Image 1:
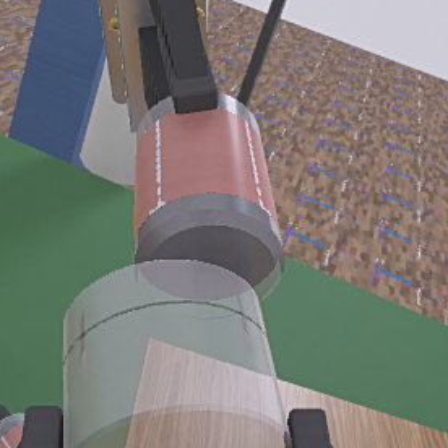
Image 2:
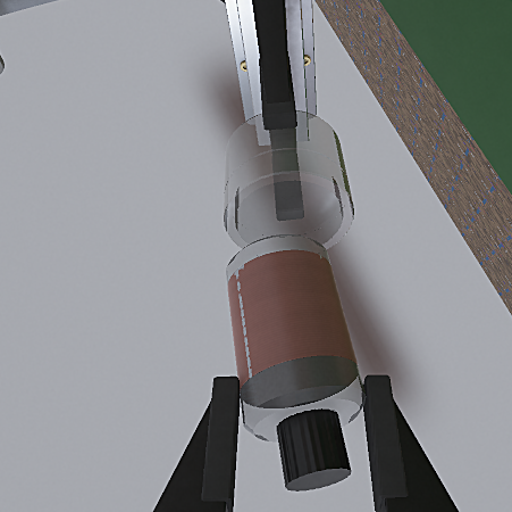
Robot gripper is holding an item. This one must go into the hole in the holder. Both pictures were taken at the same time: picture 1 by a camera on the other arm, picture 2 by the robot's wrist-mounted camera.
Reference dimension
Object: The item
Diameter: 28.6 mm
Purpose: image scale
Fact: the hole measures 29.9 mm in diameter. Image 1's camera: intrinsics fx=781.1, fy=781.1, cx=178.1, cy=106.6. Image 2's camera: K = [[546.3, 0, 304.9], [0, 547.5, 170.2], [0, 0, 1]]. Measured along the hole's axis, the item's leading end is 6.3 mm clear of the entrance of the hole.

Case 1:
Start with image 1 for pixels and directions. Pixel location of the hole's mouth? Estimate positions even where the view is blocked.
(162, 321)

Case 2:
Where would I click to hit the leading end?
(210, 274)

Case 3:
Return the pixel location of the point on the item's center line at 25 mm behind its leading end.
(202, 187)

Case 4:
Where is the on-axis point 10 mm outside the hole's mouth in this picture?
(157, 277)

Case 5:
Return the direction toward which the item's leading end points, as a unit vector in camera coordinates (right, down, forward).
[0.03, 0.56, -0.83]

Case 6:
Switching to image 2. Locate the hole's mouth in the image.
(289, 219)

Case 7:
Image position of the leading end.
(276, 261)

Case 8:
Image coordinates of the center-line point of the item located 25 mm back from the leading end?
(292, 345)

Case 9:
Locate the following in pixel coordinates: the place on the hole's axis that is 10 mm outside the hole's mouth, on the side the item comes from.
(292, 248)

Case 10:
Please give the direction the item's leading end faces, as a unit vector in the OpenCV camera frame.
[-0.19, -0.72, 0.66]

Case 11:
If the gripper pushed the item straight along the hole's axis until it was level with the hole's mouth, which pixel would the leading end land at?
(275, 243)

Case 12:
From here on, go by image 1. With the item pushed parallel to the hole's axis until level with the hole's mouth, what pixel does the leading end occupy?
(215, 302)

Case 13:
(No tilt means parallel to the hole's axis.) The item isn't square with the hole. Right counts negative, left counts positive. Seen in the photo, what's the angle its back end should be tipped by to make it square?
4°

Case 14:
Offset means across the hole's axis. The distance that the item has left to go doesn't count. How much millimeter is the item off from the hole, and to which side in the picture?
10 mm to the right

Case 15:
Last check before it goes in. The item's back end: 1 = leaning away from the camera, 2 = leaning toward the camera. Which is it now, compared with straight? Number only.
1

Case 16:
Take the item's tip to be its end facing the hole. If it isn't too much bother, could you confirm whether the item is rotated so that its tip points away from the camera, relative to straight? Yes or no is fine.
No

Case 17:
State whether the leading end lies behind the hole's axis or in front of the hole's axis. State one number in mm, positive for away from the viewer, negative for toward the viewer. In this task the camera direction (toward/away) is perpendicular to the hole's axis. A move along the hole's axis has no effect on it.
-3

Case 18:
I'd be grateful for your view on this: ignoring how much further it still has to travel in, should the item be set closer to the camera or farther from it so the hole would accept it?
farther

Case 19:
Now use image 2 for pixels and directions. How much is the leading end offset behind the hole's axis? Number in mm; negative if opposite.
10

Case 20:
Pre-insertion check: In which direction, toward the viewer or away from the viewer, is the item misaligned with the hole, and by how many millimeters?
Away from the viewer, 10 mm
